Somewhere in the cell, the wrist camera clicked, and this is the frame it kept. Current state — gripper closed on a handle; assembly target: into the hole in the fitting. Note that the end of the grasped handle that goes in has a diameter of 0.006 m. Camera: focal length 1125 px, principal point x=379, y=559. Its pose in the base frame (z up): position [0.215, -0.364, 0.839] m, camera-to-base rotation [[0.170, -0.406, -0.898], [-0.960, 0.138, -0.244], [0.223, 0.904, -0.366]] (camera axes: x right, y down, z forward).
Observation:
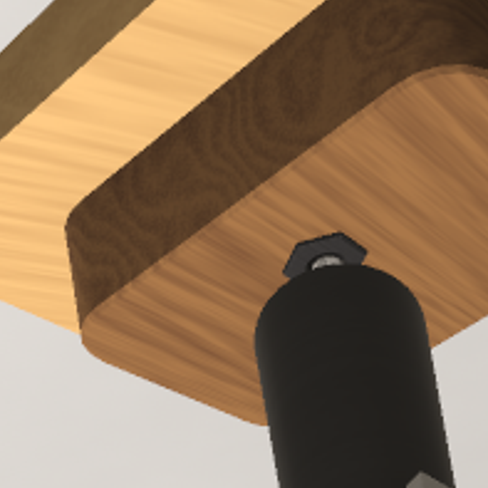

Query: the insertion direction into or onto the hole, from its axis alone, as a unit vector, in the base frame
[0.00, 0.00, -1.00]

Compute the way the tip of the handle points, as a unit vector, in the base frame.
[-0.37, -0.15, -0.92]

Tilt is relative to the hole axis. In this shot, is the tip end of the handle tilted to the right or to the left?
It's tilted to the right.

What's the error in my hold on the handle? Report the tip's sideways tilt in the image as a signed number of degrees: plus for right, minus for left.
2.2°

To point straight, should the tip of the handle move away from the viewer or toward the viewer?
toward

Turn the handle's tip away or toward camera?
toward

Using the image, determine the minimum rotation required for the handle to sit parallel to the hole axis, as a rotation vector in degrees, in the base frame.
[9, -22, 0]

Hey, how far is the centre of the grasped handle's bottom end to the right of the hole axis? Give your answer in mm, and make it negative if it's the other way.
0.2

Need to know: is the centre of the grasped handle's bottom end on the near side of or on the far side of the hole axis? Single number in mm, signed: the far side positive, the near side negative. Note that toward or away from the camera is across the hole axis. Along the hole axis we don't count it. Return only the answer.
-0.2
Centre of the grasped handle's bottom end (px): x=328, y=270
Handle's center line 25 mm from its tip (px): x=343, y=356
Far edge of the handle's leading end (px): x=331, y=285
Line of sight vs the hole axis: 53.7°
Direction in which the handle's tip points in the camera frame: [-0.12, -0.70, 0.70]
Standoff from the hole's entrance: 1.2 mm
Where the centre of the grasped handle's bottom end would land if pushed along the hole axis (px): x=327, y=265
